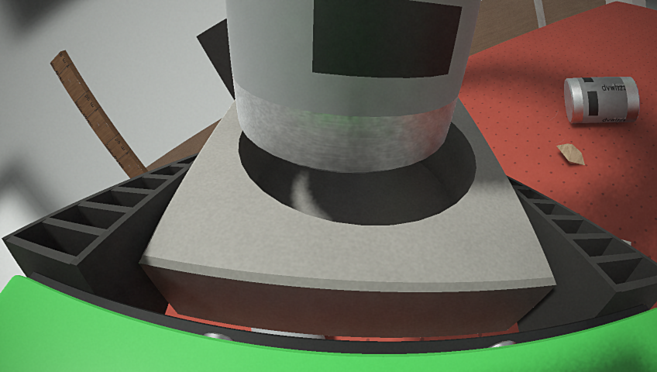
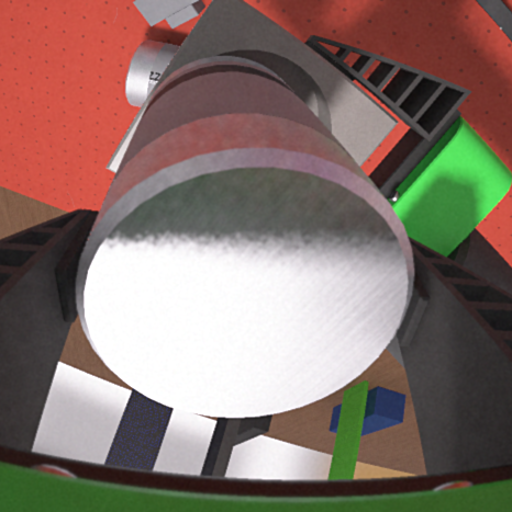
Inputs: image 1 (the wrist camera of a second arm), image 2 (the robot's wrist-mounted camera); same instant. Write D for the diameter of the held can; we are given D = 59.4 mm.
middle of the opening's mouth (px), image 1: (359, 134)
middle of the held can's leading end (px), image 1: (343, 111)
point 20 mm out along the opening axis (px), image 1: (367, 63)
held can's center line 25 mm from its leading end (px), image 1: (350, 25)
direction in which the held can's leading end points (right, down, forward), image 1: [-0.04, 0.74, 0.67]
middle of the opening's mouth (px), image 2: (247, 134)
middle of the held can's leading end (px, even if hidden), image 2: (223, 134)
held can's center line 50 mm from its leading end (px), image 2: (232, 192)
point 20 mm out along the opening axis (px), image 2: (253, 152)
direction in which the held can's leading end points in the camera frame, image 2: [-0.03, -0.57, 0.82]
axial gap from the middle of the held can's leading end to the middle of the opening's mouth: 2.4 mm
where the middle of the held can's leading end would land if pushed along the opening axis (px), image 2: (223, 132)
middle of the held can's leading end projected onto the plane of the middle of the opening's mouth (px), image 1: (343, 118)
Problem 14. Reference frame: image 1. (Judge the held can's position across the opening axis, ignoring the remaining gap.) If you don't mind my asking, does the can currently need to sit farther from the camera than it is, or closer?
closer
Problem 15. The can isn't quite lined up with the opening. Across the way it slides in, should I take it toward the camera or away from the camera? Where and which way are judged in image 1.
toward
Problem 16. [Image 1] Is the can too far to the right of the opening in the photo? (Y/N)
N
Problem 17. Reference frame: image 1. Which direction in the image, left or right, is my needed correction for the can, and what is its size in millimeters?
Right, 5.0 mm
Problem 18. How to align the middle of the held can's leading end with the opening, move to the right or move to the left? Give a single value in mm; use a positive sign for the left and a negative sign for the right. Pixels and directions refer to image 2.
-9.0
